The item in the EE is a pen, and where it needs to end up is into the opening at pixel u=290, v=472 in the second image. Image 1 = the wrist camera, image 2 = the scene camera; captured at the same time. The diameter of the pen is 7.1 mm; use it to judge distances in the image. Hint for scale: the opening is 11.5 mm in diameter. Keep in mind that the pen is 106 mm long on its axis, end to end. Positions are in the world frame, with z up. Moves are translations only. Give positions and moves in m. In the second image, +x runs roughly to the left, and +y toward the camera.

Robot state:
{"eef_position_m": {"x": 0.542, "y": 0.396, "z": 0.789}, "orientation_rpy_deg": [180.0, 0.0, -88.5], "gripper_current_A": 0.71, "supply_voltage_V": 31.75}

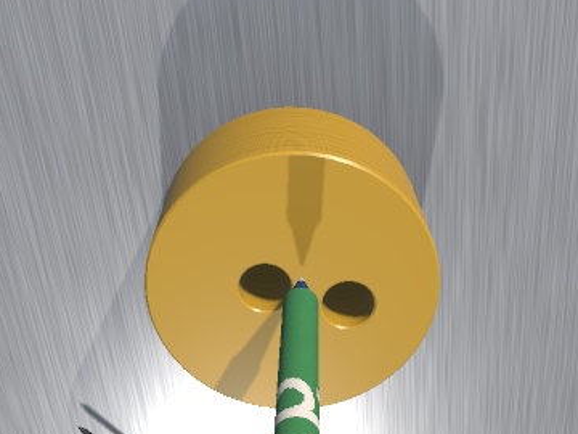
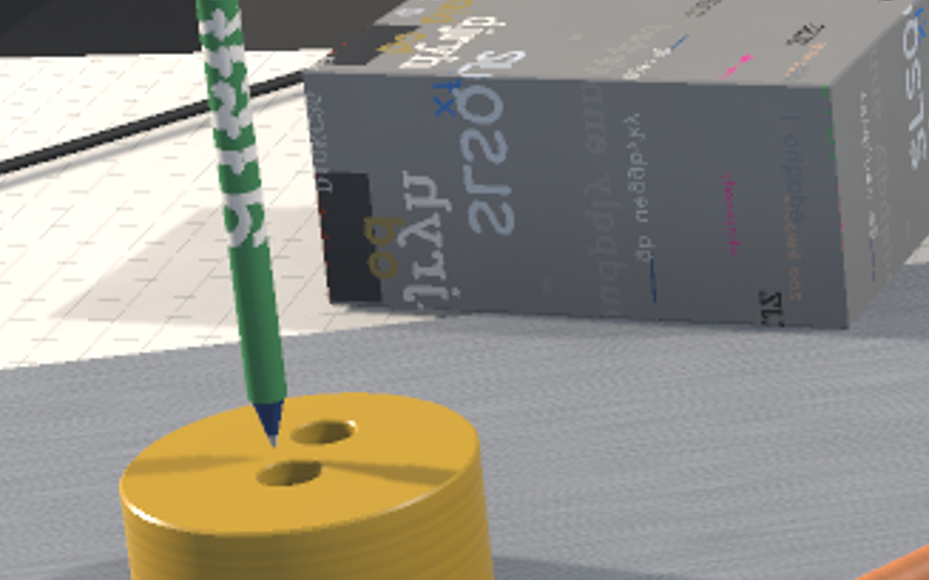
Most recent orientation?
[180.0, 0.0, -88.5]
